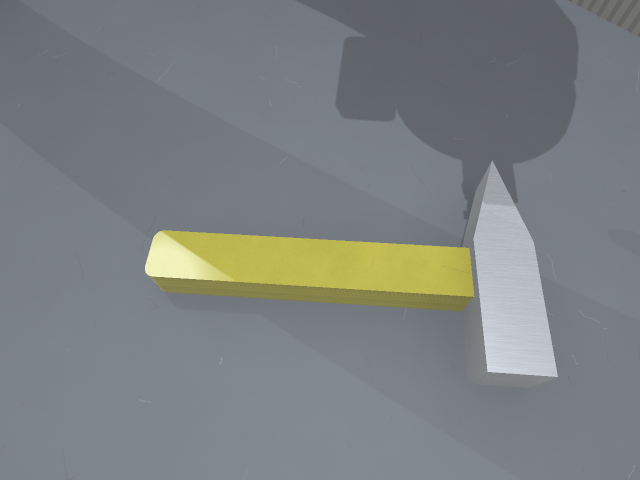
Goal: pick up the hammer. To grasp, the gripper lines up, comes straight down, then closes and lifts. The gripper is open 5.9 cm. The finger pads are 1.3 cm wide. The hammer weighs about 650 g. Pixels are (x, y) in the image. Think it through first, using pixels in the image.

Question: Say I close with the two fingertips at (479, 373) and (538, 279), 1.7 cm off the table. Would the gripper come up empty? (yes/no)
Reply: Way in: a finger hits the hammer at (486, 367).
Answer: yes
